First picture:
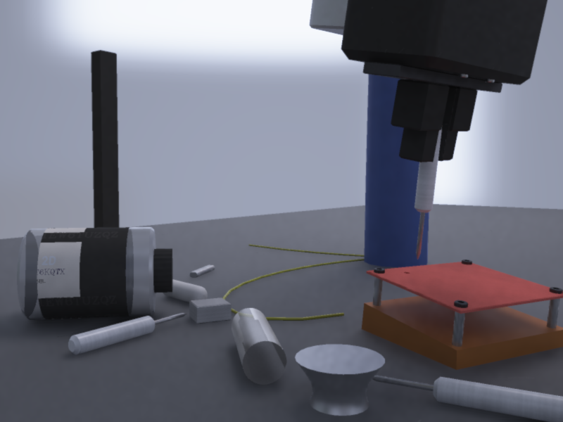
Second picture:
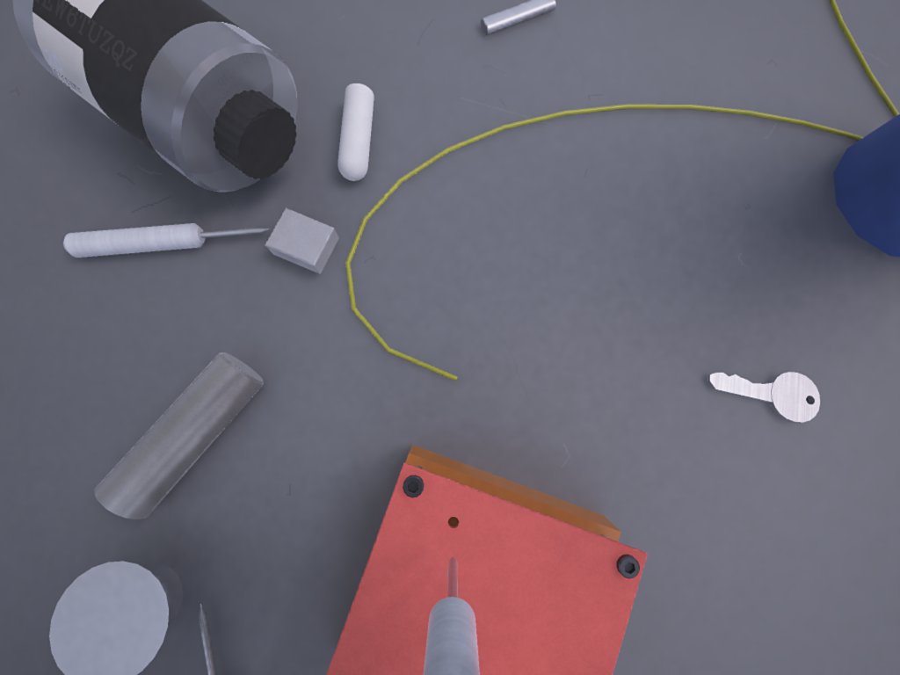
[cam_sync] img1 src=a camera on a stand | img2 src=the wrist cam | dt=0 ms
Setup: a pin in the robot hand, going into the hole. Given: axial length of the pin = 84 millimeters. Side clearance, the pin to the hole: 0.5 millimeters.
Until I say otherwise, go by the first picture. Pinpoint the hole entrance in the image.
x=406, y=272

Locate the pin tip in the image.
x=417, y=259

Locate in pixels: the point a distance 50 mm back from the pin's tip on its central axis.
x=427, y=176

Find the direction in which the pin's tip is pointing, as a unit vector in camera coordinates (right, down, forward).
[-0.06, 0.98, 0.20]

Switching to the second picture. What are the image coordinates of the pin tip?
x=452, y=556

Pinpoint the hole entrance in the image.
x=453, y=522

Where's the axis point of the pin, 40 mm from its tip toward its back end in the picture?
x=451, y=647

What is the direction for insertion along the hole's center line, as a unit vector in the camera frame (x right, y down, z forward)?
[-0.02, 0.12, 0.99]

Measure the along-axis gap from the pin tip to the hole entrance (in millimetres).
9.8 mm

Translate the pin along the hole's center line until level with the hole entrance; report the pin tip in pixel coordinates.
x=452, y=544

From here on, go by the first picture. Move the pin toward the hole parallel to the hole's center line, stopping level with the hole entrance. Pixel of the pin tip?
x=416, y=275

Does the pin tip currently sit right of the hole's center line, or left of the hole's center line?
Right

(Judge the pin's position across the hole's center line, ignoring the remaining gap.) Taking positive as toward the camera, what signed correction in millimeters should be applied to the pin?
-3.5 mm

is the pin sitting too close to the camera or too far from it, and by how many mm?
too close to the camera, 3.5 mm

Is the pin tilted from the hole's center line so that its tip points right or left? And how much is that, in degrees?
Left, 1 degree

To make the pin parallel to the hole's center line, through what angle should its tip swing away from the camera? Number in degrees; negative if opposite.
-3

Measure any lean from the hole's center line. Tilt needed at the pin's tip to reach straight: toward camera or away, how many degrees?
Toward, 3°
